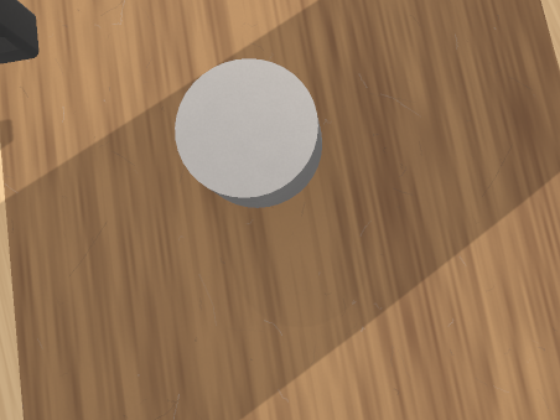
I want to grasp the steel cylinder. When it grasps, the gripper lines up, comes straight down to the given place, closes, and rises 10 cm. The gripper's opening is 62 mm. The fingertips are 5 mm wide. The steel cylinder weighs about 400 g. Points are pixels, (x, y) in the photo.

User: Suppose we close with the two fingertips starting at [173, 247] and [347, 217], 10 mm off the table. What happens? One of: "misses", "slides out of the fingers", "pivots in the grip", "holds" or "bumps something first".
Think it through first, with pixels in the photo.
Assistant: Way in: clear.
Between the pads: nothing. They close 8 mm to the side of it.
Answer: misses
